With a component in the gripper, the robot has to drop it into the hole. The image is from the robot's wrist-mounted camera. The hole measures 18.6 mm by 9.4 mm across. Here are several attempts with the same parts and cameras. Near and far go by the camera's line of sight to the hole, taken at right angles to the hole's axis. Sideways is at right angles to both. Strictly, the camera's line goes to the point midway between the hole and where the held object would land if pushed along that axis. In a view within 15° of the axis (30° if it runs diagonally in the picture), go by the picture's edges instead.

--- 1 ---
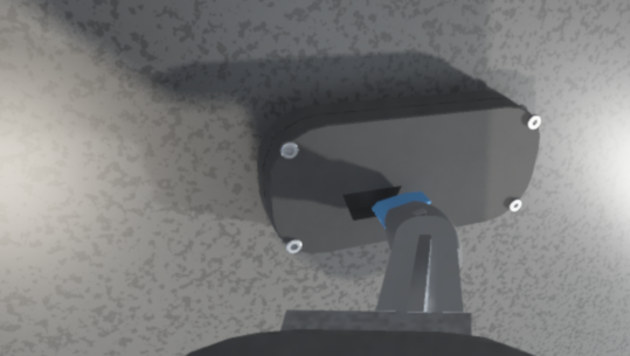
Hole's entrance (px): (372, 204)
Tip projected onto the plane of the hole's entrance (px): (390, 201)

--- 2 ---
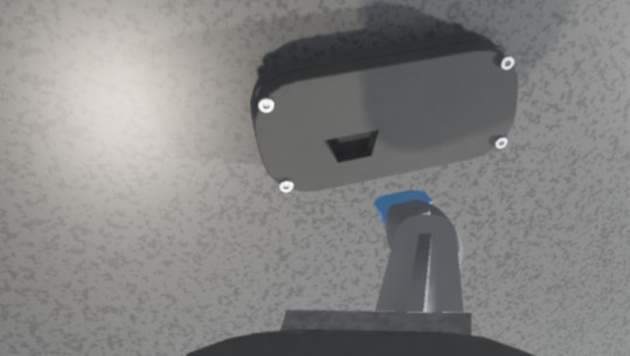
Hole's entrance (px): (353, 147)
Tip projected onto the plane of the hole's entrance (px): (368, 144)

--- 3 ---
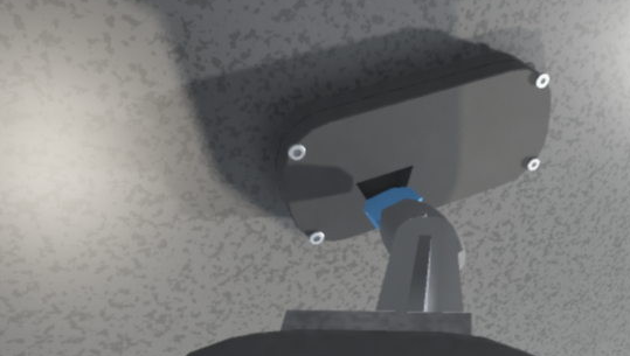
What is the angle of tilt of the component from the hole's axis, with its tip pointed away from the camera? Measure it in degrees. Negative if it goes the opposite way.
-10
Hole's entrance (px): (386, 187)
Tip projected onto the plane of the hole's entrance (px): (372, 190)

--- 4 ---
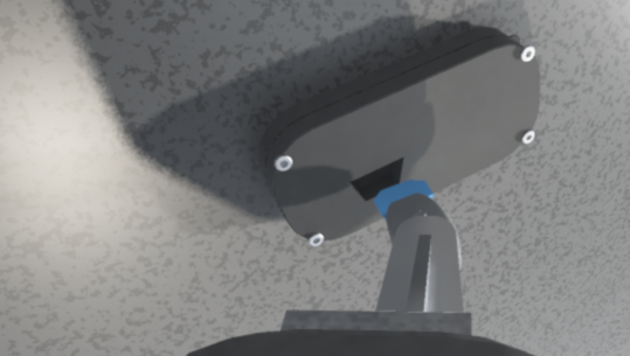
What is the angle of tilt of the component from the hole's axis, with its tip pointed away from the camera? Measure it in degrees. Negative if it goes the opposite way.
-3
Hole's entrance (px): (379, 181)
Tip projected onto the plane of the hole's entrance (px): (386, 179)
